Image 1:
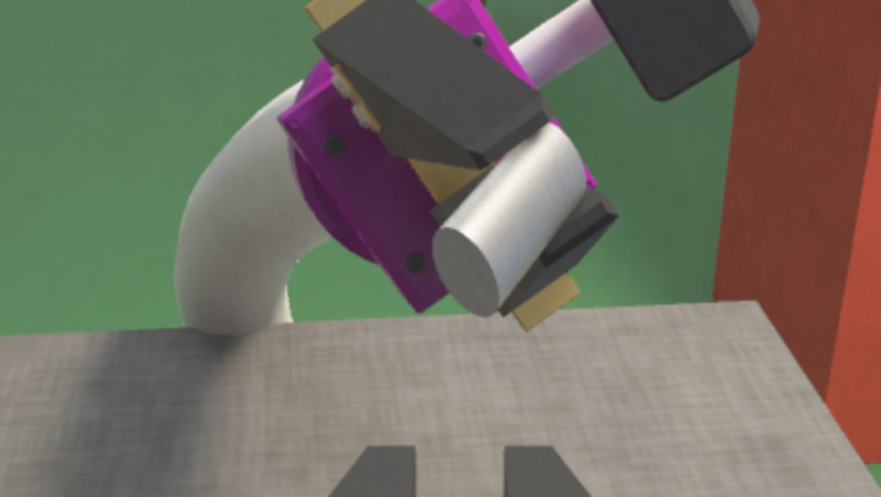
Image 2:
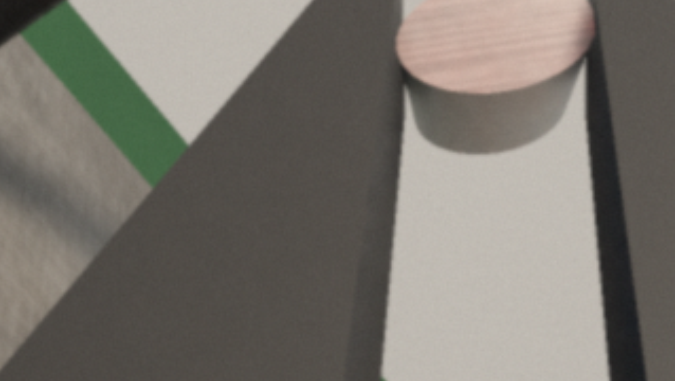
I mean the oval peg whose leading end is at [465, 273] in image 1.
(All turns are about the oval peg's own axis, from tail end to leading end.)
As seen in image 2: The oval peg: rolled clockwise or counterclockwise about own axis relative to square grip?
counterclockwise
